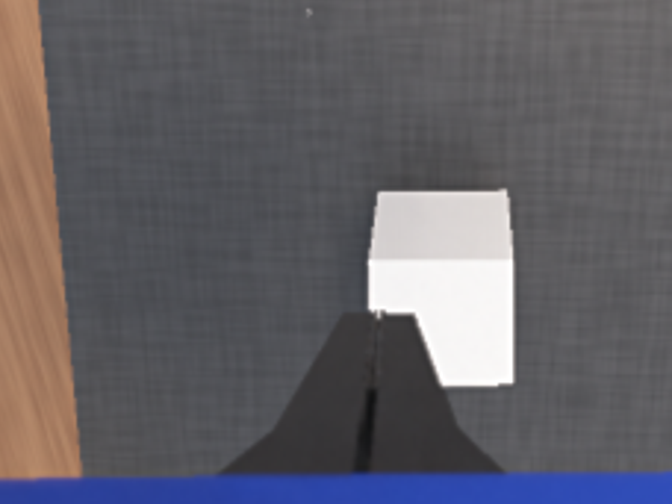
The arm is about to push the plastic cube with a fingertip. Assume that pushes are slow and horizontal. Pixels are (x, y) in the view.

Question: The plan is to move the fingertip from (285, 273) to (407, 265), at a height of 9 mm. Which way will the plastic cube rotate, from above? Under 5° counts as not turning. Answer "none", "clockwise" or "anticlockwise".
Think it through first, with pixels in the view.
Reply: In the view, it goes mostly right.
The center of mass is at (442, 284). Projected to the push's height, it's at (443, 264).
The push's line passes through the center of mass.
Pushing right, through the center of mass, slides it with almost no turn.
Answer: none
